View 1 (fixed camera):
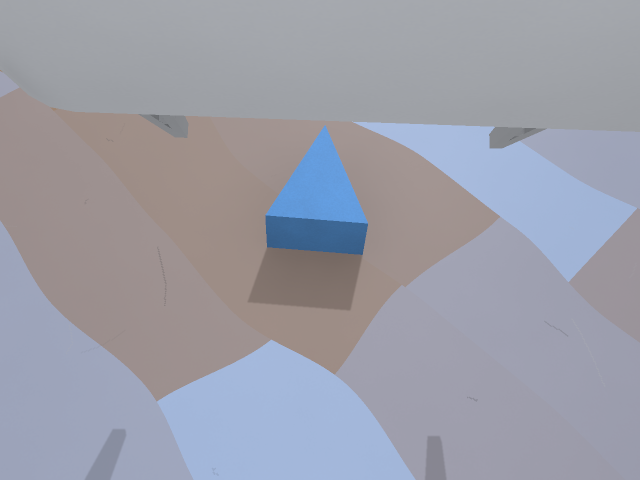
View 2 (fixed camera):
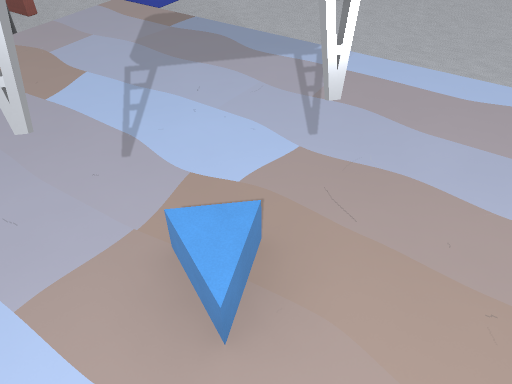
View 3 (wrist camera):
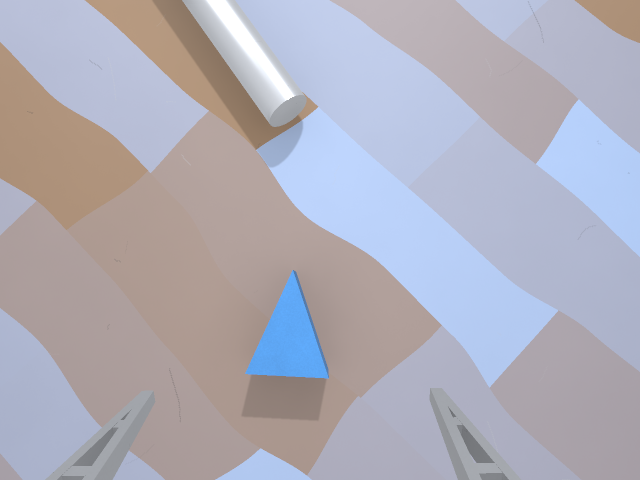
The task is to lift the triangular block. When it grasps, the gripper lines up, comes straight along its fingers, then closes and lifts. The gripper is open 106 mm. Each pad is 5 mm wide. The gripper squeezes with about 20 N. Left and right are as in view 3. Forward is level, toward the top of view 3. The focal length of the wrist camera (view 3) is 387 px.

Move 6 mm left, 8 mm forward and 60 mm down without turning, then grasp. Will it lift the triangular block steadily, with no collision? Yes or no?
Yes

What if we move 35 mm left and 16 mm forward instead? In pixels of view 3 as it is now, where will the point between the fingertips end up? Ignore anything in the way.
(201, 351)

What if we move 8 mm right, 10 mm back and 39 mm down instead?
(315, 395)

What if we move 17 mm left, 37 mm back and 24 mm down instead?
(255, 469)

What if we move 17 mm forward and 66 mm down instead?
(301, 332)

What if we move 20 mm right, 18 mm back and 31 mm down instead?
(339, 418)

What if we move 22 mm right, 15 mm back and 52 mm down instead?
(342, 398)
